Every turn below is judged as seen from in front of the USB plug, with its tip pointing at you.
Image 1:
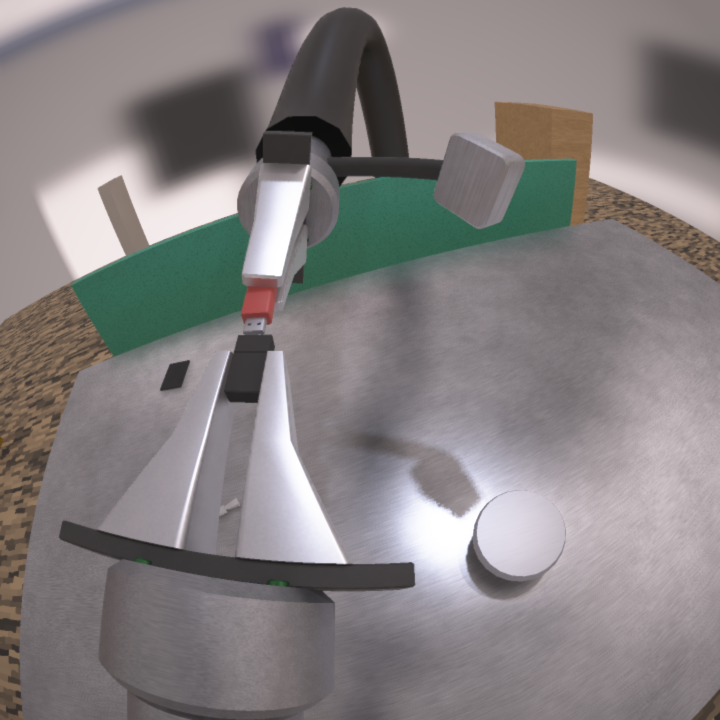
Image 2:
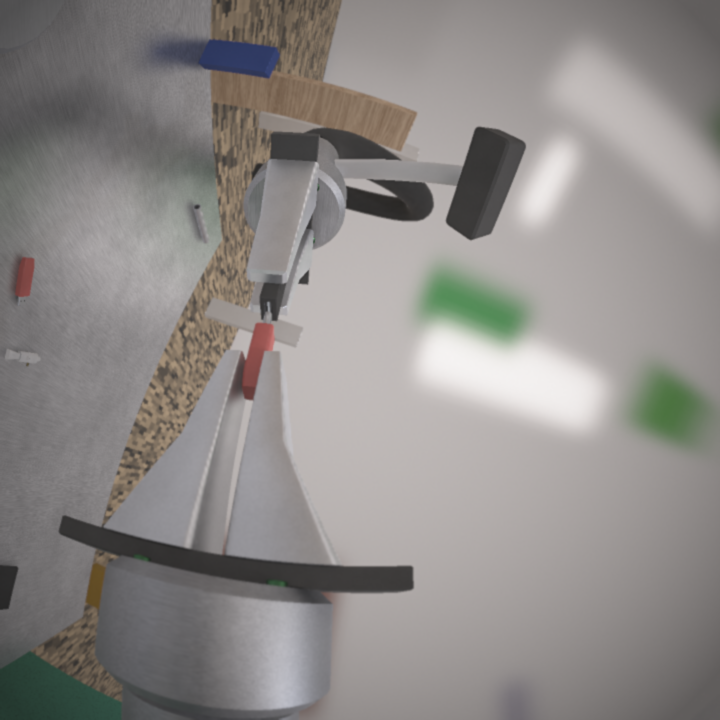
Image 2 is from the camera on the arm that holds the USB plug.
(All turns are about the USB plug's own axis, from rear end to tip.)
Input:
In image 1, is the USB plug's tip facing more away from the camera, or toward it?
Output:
toward

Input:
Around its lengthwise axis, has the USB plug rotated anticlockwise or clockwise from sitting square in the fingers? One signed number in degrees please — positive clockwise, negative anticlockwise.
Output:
-8
